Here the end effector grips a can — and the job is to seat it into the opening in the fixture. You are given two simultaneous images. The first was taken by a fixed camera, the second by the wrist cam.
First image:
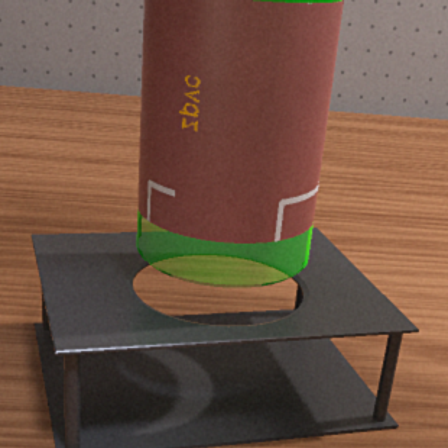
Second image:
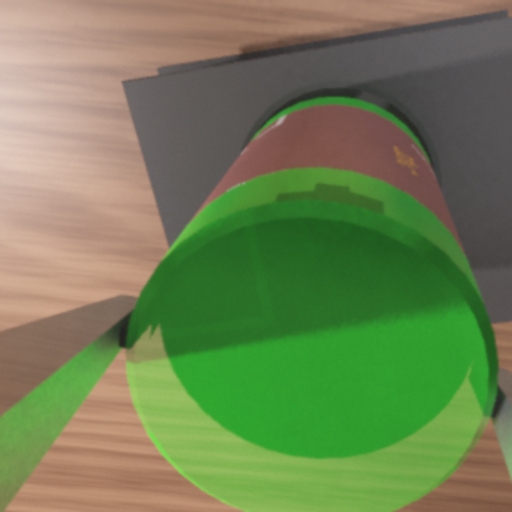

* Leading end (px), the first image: [222, 254]
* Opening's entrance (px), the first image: [218, 284]
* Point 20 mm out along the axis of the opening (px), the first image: [223, 233]
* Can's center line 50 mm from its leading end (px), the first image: [234, 114]
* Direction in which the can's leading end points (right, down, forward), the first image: [-0.08, 0.88, 0.48]
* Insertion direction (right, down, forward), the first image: [-0.08, 0.88, 0.48]
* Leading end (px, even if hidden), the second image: [335, 202]
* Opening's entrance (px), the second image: [338, 191]
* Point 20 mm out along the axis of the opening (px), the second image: [336, 209]
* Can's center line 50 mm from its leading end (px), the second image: [327, 259]
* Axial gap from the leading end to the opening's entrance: 12.0 mm
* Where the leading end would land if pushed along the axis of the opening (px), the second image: [336, 191]
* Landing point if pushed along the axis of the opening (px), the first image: [219, 284]
